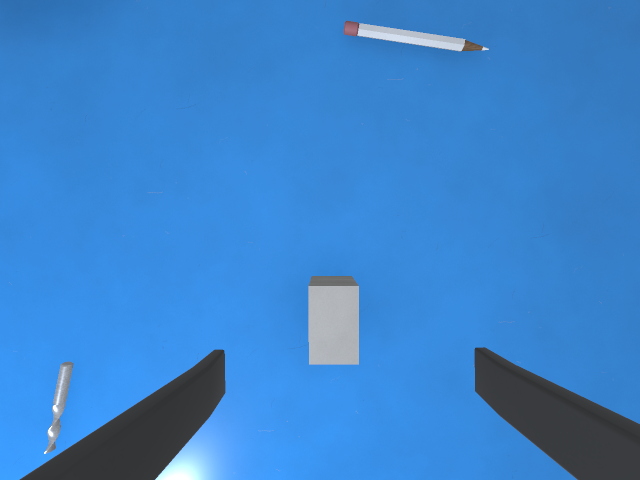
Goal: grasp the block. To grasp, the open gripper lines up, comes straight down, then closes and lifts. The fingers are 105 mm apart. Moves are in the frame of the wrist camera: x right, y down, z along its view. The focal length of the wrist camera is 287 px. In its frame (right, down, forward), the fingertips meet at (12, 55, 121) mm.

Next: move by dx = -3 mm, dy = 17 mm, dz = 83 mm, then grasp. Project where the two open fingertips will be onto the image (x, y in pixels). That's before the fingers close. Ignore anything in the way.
(259, 342) and (407, 341)

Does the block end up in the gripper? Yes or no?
Yes

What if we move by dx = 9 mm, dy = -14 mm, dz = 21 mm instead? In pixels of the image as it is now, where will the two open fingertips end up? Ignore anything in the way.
(257, 323) and (469, 321)

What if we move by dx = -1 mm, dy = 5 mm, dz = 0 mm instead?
(221, 383) and (471, 382)

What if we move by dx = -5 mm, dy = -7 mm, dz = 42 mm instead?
(241, 326) and (427, 324)

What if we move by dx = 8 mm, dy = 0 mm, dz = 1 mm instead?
(245, 371) and (493, 369)

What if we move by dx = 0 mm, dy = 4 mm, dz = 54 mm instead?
(254, 338) and (427, 336)

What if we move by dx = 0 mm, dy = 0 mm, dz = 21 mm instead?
(238, 352) and (452, 351)

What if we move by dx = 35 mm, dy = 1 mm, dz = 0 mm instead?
(306, 374) and (557, 372)

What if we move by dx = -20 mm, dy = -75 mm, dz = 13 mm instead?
(191, 198) and (416, 195)
